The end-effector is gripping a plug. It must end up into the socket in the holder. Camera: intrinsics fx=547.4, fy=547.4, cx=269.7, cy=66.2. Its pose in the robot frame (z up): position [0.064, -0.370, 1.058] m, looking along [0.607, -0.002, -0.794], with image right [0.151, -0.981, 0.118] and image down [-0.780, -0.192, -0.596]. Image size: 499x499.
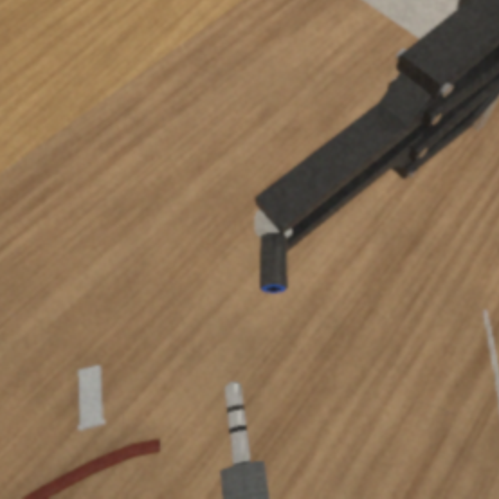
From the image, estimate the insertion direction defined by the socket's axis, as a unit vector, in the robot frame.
[0.99, 0.15, -0.06]

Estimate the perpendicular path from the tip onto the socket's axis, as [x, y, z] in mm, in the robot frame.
[0.0, -12.4, -28.9]

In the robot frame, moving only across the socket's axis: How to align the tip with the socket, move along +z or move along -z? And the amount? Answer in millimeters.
-z, 29 mm

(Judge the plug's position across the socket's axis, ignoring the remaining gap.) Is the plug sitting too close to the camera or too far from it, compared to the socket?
Too close

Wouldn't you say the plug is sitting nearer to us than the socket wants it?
Yes

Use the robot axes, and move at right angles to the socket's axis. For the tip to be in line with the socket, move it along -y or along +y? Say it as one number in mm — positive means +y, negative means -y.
-12

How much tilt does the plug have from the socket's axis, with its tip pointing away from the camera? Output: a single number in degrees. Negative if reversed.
0

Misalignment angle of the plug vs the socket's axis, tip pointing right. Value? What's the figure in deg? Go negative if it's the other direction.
-10

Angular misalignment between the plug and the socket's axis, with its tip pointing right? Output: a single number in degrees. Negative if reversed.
-10
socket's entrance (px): (273, 289)
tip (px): (232, 383)
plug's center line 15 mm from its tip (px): (243, 472)
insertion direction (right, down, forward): [0.00, -0.76, 0.65]
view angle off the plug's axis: 80 degrees
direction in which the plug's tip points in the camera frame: [-0.18, -0.75, 0.63]

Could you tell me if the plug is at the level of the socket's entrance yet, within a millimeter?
no
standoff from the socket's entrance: 29 mm
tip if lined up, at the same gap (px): (274, 408)
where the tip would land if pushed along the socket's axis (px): (237, 246)
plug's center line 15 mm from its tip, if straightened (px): (228, 474)
